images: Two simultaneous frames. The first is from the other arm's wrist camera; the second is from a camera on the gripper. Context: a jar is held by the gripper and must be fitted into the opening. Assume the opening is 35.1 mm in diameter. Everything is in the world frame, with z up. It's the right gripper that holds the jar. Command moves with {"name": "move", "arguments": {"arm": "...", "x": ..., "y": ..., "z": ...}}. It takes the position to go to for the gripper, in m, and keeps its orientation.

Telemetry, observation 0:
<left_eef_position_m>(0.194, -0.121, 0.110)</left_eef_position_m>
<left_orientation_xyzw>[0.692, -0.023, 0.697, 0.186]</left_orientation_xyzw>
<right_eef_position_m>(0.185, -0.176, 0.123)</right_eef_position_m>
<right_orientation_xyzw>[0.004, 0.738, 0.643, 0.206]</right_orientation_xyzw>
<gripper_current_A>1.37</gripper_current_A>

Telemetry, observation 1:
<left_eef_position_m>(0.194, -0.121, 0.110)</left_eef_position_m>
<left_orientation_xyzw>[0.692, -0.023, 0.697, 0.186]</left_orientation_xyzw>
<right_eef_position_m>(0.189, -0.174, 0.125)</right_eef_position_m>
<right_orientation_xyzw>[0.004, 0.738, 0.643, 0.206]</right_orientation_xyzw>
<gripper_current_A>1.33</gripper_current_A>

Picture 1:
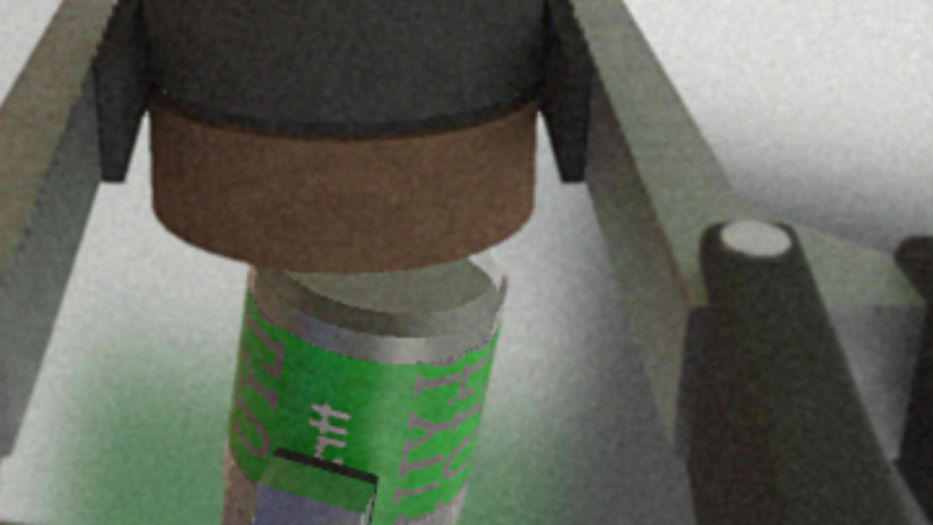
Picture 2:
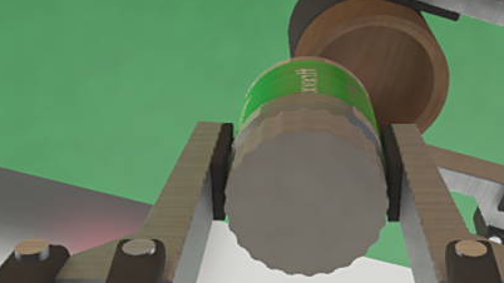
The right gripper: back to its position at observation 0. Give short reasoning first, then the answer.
Now at (0.189, -0.174, 0.125)
Move by (-0.004, -0.002, -0.002)
x: 0.189 - 0.004 = 0.185
y: -0.174 - 0.002 = -0.176
z: 0.125 - 0.002 = 0.123
So: {"name": "move", "arguments": {"arm": "right", "x": 0.185, "y": -0.176, "z": 0.123}}
